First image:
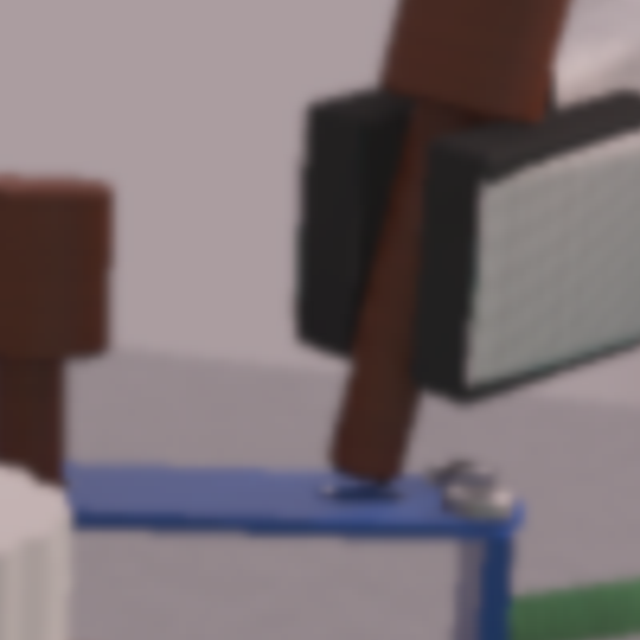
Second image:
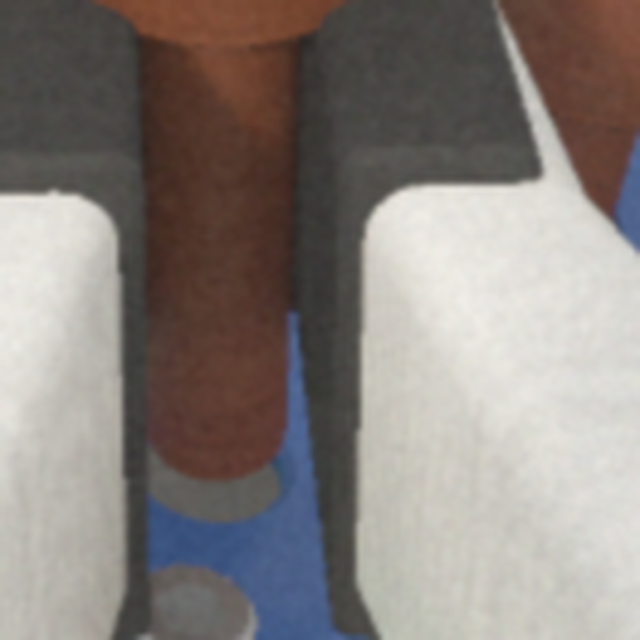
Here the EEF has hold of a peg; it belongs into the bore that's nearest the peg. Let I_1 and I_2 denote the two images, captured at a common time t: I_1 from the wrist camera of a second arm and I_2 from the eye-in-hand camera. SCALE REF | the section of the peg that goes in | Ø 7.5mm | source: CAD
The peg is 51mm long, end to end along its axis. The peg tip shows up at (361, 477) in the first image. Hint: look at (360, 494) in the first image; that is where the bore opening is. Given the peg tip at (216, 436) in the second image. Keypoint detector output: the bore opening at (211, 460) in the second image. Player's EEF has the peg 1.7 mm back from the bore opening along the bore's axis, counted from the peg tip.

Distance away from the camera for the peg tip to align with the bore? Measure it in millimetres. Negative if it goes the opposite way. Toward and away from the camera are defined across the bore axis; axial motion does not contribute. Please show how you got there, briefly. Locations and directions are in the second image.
The second image: tip at (216, 436), bore at (211, 460)
The first image: tip at (361, 477), bore at (360, 494)
Let g be the gap along the axis, d the offset away from the second image's camera, and s the offset to the right in the second image
s ≈ 0.0 mm
In the second image it looks 1.2 mm out along the axis: 0.72 g + 0.69 d = 1.2
In the first image it looks 1.6 mm out along the axis: 0.98 g - 0.11 d + 0.14 s = 1.6
Solving: g = 1.6 mm, d = 0.0 mm
=> 0.0

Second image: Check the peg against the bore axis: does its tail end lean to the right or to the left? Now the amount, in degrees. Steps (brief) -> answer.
Tip at (216, 436)
20 mm back along its center line: (218, 174)
If it were straight, that would be at (276, 141)
The difference has a component of 49.3 px to the left
At about 20.74 px/mm, that's 49.3 / 20.74 = 2.4 mm
Its tail end leans asin(2.4 / 20) = 7° that way, so its tip points to the right
=> Left, 7 deg

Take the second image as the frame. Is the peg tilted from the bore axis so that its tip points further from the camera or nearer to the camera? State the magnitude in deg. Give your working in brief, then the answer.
If it were straight, the peg would be seen about 47° from end-on
It's seen about 38° from end-on
Its tail end leans 47 - 38 = 9° nearer to the camera, so its tip points further from the camera
=> Further, 9 deg
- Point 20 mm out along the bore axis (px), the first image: (373, 281)
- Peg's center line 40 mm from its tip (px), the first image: (471, 51)
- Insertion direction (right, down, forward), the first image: [-0.03, 0.94, 0.33]
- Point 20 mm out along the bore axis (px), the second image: (271, 168)
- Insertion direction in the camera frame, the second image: [-0.14, 0.80, 0.58]
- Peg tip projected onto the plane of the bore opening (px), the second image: (211, 459)
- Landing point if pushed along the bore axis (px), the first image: (360, 494)
